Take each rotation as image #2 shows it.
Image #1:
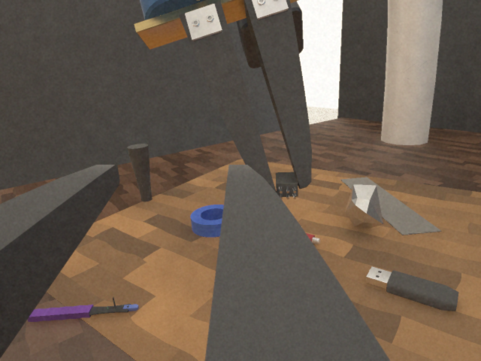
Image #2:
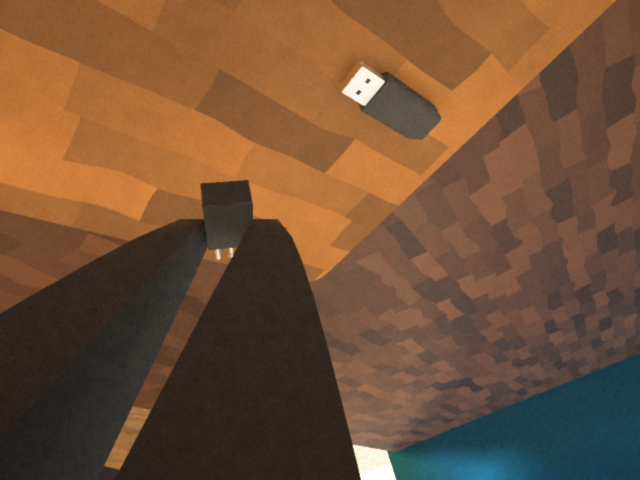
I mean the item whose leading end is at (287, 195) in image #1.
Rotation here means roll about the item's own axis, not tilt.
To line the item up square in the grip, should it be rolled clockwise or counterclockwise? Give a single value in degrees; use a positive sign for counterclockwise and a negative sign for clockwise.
-13
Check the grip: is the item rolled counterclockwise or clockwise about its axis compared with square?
Counterclockwise
